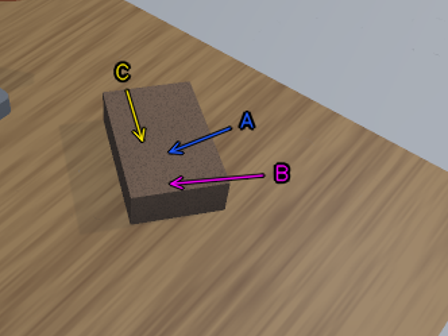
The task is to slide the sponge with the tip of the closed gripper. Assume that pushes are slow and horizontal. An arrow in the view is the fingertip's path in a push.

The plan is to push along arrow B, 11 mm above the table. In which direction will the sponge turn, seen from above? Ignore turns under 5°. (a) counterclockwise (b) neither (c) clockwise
c
